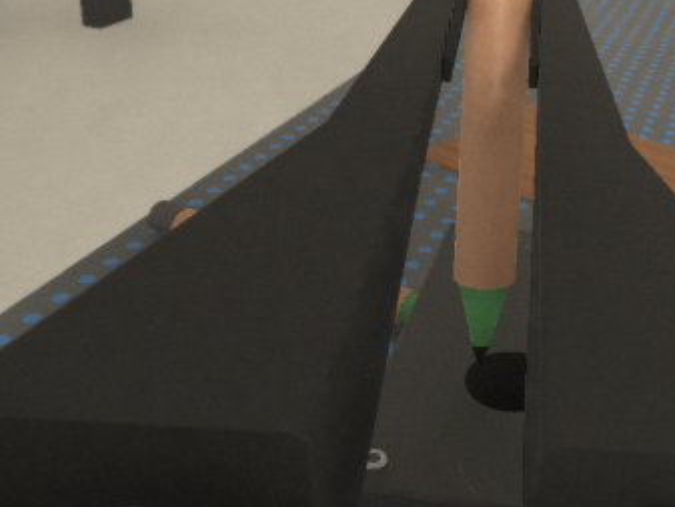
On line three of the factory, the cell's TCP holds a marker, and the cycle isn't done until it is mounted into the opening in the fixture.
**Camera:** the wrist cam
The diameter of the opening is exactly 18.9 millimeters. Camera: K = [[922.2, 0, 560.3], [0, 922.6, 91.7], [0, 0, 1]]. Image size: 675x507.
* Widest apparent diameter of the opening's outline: 95 px
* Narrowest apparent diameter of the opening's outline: 60 px
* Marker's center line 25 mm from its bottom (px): (486, 244)
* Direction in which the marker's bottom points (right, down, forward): [-0.07, 0.98, 0.17]
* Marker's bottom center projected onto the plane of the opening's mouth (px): (478, 373)
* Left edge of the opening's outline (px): (464, 377)
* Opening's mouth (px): (512, 380)
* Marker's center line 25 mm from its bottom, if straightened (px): (486, 254)
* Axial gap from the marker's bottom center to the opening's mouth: 2.3 mm

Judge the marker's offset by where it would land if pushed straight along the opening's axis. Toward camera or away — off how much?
1.4 mm away from the camera.

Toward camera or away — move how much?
1.4 mm toward the camera.

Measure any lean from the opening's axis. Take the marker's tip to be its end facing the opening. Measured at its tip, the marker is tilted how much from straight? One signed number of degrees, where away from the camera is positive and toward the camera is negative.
-10°

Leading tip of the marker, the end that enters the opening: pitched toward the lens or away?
Toward the lens
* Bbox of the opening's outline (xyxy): [464, 351, 559, 412]
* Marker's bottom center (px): (479, 364)
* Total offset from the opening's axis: 6.9 mm
